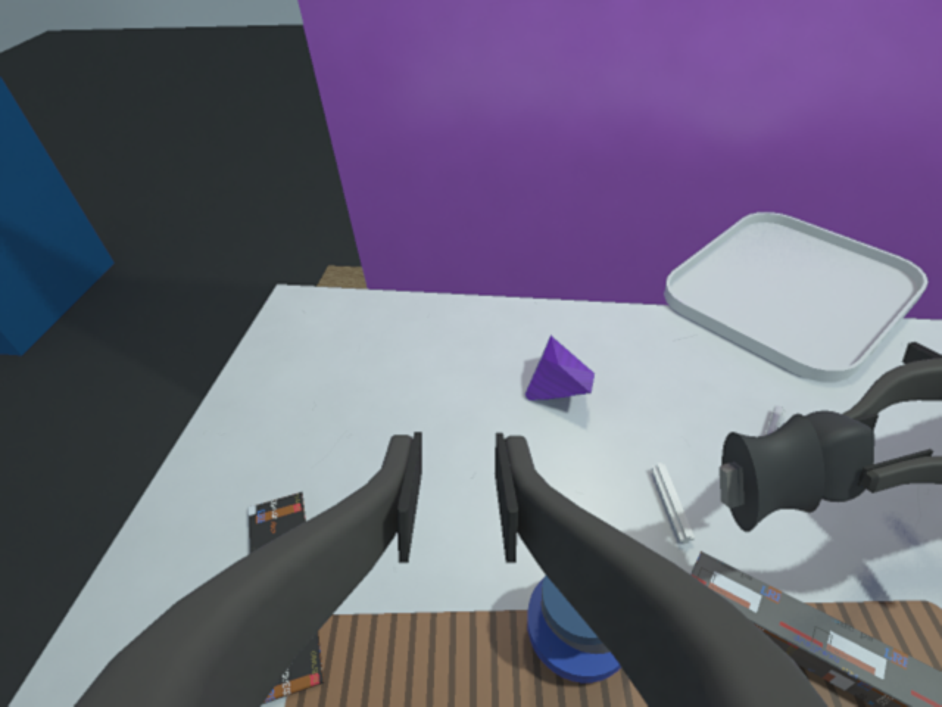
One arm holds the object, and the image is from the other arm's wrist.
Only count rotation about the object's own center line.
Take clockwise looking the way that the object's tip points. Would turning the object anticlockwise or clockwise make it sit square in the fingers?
anticlockwise
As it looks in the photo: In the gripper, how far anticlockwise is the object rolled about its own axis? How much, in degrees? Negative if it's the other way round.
12
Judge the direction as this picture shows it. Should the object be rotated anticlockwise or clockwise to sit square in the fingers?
clockwise
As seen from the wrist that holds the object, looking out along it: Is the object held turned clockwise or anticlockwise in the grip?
clockwise
